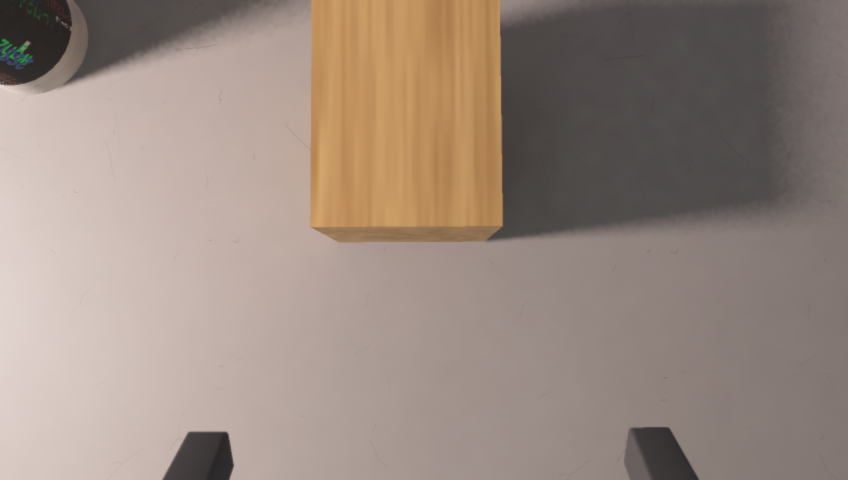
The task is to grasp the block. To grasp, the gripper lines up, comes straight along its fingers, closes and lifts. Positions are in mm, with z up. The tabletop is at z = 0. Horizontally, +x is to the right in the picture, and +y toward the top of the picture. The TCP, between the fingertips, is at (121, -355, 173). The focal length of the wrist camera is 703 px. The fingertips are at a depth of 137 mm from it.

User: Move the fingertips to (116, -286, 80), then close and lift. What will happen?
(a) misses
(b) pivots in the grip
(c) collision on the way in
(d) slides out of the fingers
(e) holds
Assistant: a

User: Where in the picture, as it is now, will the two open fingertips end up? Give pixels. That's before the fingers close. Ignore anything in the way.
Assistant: (297, 175) and (528, 173)

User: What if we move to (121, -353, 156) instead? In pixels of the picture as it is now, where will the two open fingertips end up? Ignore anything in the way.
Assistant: (253, 420) and (604, 417)

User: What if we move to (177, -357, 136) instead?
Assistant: (498, 424) and (811, 421)

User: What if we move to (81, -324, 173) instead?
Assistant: (35, 289) and (422, 285)
